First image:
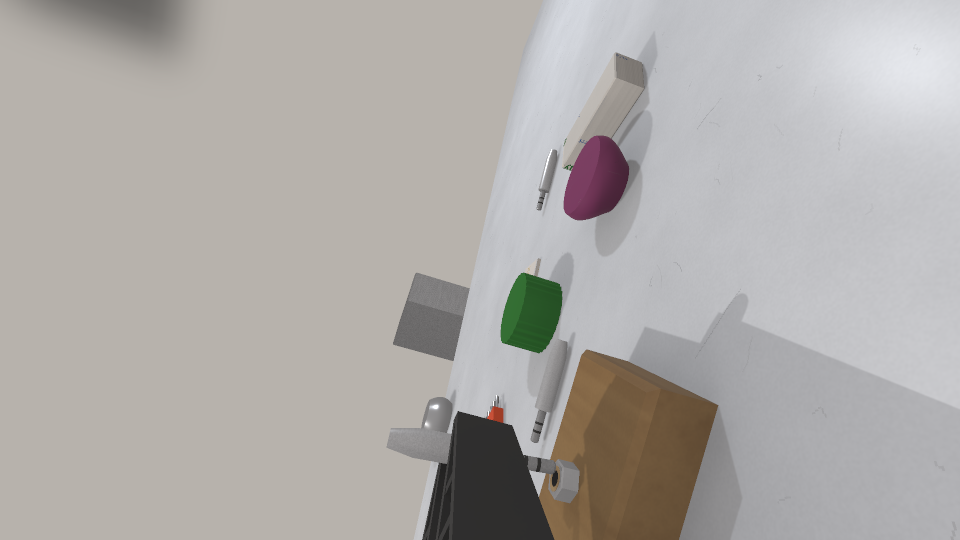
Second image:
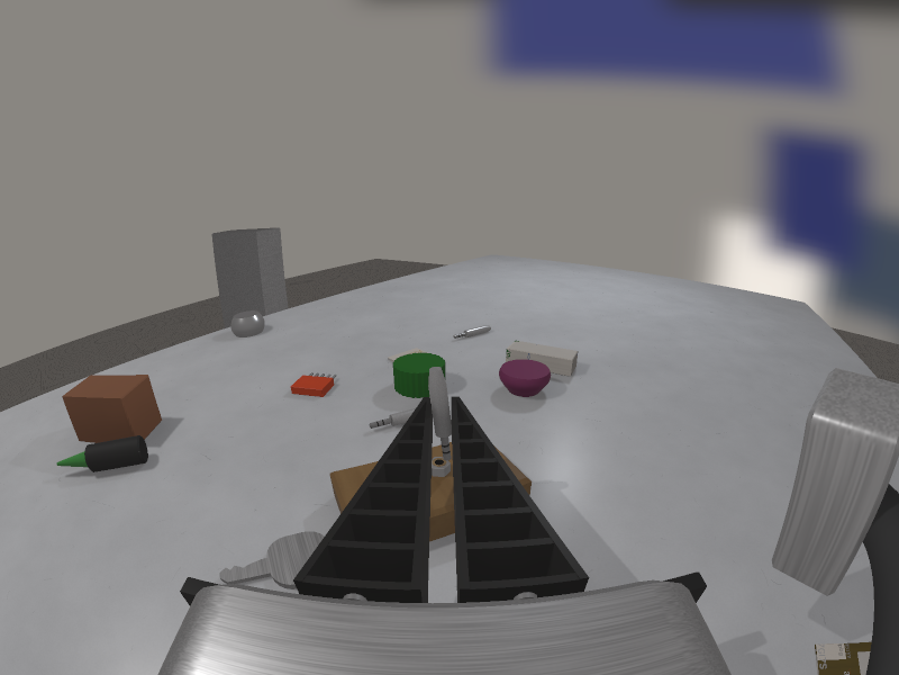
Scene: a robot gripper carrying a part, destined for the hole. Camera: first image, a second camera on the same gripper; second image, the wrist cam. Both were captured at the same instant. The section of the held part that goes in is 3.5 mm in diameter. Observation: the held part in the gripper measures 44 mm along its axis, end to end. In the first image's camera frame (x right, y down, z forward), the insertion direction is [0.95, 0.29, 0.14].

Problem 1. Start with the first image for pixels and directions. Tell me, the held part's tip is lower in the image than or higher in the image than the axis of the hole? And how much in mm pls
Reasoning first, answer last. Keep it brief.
Tip at [554, 467], hole at [555, 478]
Gap along the axis ≈ 1.7 mm
Pushed straight in, it lands at [560, 469]
Its miss has a component of 10.4 px up in the image
Scale that way ≈ 4.05 px/mm
Offset = 10.4 / 4.05 = 2.6 mm
=> 2.6 mm higher

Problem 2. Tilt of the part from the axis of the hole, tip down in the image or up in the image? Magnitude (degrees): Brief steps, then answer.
Tip at [554, 467]
30 mm back along its center line: [442, 447]
If it were straight, that would be at [445, 440]
The difference has a component of 7.5 px down in the image
At about 4.18 px/mm, that's 7.5 / 4.18 = 1.8 mm
Its rear end leans asin(1.8 / 30) = 3° that way, so its tip points up in the image
=> 3° up

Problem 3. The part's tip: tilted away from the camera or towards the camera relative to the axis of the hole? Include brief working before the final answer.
Tip at [554, 467]
30 mm back along its center line: [442, 447]
If it were straight, that would be at [445, 440]
The difference has a component of 1.4 px away from the camera
At about 0.64 px/mm, that's 1.4 / 0.64 = 2.2 mm
Its rear end leans asin(2.2 / 30) = 4° that way, so its tip points towards the camera
=> Towards

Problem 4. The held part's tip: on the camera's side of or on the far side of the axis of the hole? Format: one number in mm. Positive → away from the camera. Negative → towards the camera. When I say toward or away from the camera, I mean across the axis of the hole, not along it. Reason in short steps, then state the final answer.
The first image: tip at [554, 467], hole at [555, 478]
The second image: tip at [447, 459], hole at [439, 462]
Let g be the gap along the axis, d the offset away from the first image's camera, and s the offset downward in the first image
s ≈ -2.6 mm
In the first image it looks 0.5 mm out along the axis: 0.93 g + 0.38 d = 0.5
In the second image it looks 3.6 mm across the axis (right is positive): -0.69 d - 0.72 s = 3.6
Solving: g = 1.6 mm, d = -2.5 mm
=> -2.5
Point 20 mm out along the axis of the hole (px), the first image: [484, 461]
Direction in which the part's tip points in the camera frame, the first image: [0.97, 0.21, 0.09]
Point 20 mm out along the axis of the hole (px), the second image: [438, 424]
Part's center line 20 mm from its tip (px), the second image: [442, 421]
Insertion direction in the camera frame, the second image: [0.01, 0.94, 0.34]
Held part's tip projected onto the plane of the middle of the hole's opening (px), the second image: [447, 462]

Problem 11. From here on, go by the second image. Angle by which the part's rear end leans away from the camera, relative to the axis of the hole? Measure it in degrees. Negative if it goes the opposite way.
1
